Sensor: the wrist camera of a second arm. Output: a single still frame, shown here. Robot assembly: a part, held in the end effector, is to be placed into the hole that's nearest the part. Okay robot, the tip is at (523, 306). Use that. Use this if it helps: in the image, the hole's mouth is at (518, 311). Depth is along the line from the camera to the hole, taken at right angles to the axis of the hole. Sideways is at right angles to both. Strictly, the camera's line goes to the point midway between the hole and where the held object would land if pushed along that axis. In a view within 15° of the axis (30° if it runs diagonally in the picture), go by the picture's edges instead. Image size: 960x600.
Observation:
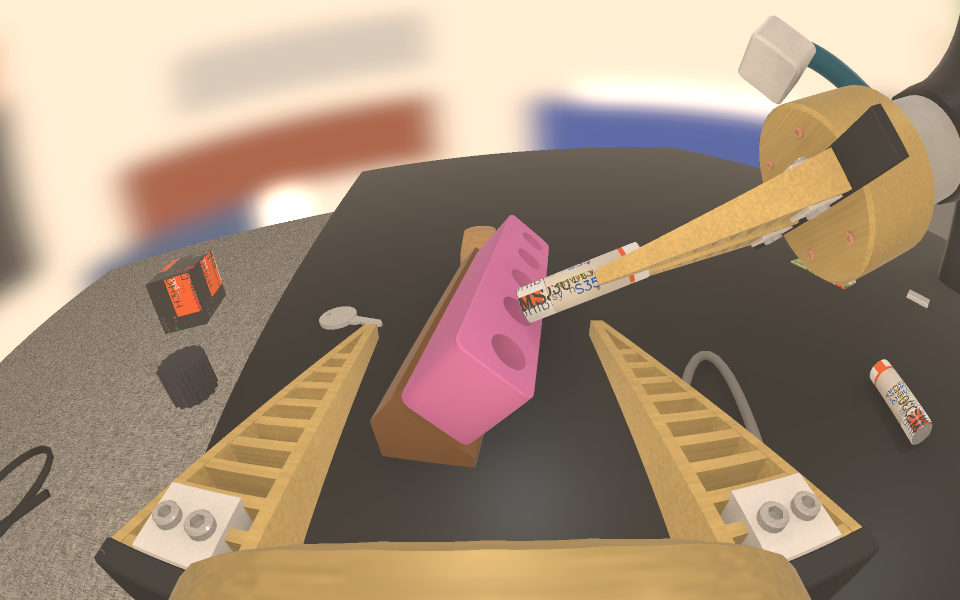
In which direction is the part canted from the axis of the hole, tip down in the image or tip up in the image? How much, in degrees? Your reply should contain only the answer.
up, 22.7°

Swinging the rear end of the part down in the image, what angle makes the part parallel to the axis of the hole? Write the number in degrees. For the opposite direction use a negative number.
-22.7

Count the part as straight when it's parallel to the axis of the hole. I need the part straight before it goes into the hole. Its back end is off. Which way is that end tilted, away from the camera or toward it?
Away from the camera.

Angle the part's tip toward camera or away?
away
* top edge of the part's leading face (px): (516, 289)
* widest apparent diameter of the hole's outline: 38 px
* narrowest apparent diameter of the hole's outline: 16 px
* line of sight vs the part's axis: 81.0°
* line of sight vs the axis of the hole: 64.8°
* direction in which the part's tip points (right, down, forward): [-0.90, 0.36, 0.25]
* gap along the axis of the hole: 0.31 cm
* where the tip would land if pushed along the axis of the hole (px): (517, 311)
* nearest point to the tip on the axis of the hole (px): (523, 306)
